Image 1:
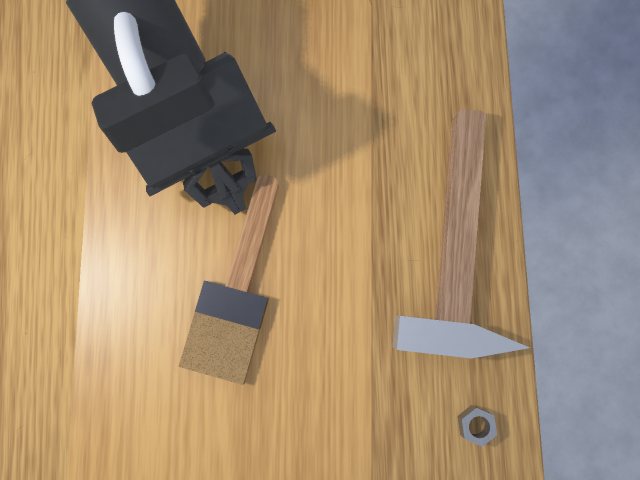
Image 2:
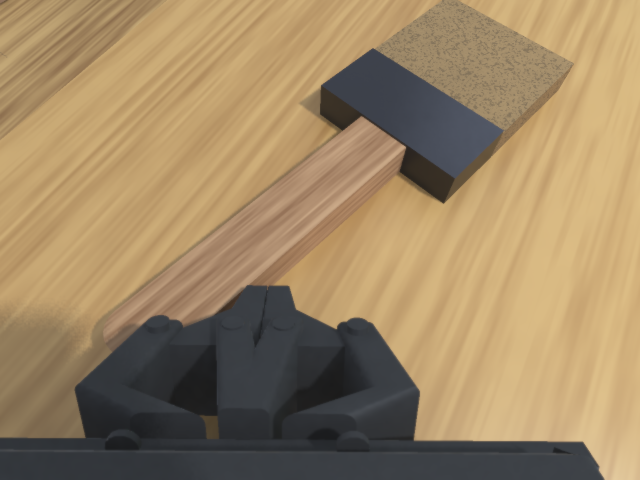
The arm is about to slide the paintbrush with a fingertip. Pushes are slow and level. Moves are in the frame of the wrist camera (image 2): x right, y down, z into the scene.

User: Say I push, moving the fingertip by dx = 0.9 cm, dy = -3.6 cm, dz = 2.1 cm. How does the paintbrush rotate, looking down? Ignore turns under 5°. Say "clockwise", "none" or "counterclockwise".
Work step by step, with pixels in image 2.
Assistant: The push goes from (268, 317) to (306, 183).
In image 2, it goes mostly up.
The center of mass is at (391, 135).
The push's line passes left of the center of mass.
Pushing up, left of the center of mass, turns it clockwise.
Answer: clockwise

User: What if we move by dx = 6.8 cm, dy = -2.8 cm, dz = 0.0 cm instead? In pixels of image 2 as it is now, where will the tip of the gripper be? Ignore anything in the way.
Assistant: (537, 206)
